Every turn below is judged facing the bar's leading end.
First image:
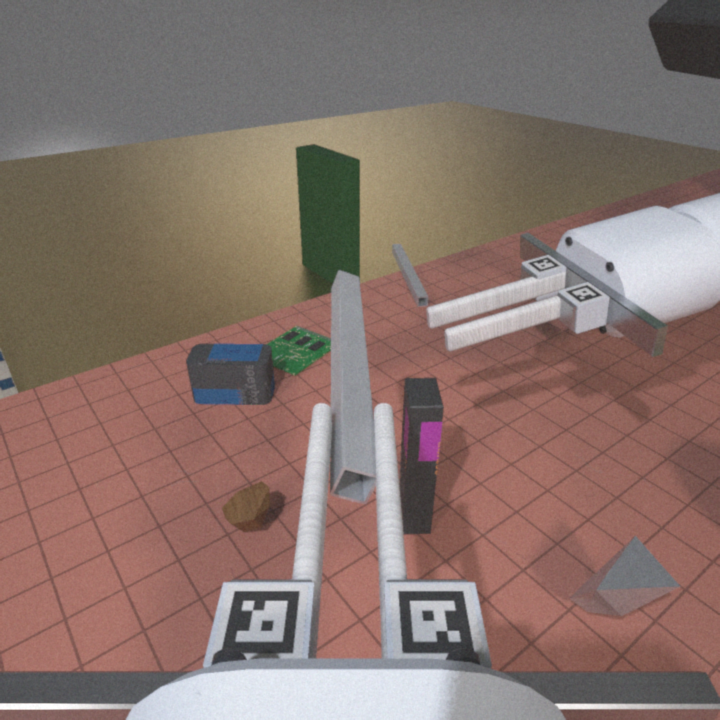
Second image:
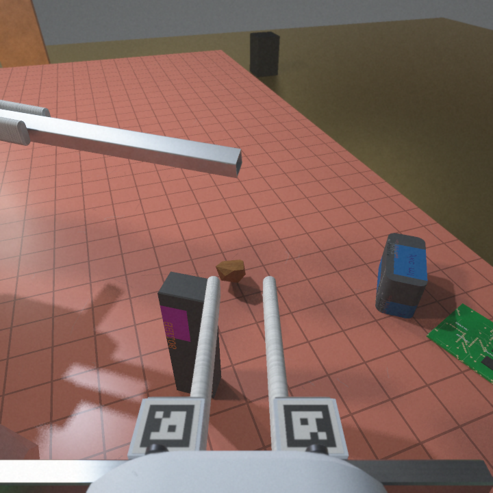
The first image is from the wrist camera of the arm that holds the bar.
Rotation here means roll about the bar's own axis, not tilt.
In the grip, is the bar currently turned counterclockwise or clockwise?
counterclockwise

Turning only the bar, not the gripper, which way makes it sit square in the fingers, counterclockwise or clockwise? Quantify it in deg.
21° clockwise
